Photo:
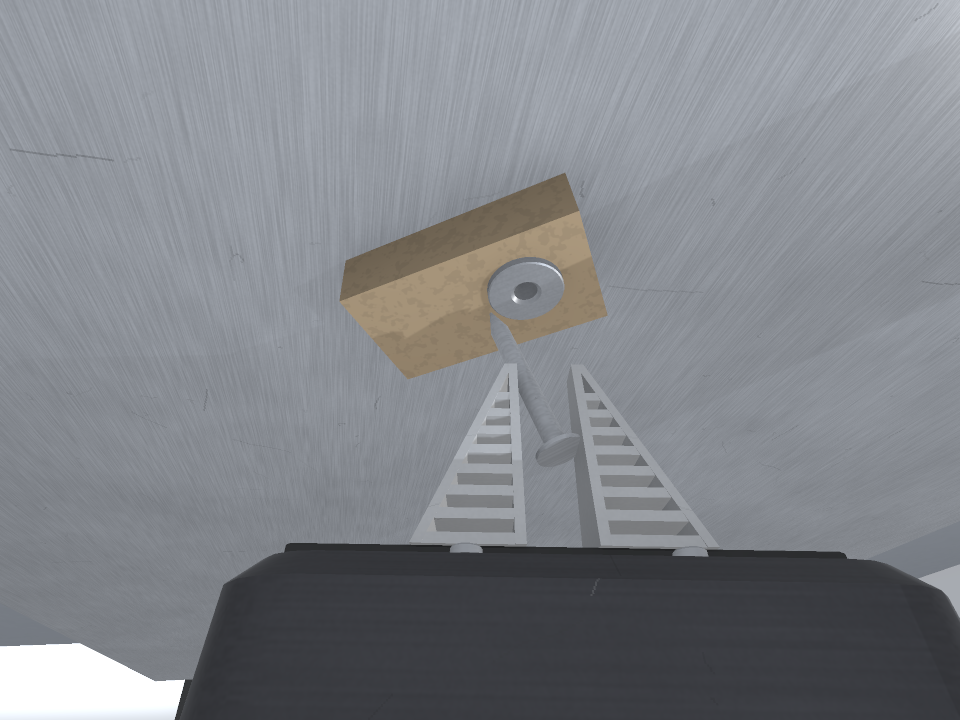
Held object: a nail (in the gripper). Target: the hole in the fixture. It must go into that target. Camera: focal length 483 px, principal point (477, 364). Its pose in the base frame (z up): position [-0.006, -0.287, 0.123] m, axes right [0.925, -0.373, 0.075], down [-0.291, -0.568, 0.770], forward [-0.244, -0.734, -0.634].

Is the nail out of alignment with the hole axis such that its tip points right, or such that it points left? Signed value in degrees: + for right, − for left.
-14
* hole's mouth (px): (526, 293)
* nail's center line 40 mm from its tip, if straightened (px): (506, 434)
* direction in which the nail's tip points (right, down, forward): [-0.30, -0.71, 0.64]
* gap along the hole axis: 3.6 mm
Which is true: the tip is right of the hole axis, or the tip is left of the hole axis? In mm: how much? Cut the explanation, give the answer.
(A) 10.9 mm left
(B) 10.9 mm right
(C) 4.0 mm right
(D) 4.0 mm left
A
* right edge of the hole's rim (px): (538, 291)
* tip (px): (490, 313)
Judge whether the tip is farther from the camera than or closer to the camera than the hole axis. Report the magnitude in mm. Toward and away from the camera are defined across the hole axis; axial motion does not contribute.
farther, 1.8 mm
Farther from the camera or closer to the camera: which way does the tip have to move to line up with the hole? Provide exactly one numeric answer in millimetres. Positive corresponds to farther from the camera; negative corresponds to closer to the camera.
-1.8
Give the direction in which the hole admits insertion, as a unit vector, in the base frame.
[0.00, 0.00, -1.00]
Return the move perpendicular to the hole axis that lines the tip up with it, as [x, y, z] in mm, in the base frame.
[11.0, -0.5, 0.0]
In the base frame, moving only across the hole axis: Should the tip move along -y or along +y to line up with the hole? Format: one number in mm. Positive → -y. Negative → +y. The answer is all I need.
0.5
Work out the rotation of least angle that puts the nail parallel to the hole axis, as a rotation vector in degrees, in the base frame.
[-3, -13, 0]
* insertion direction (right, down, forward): [-0.08, -0.77, 0.63]
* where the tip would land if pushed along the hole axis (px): (489, 304)
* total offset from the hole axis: 11.0 mm
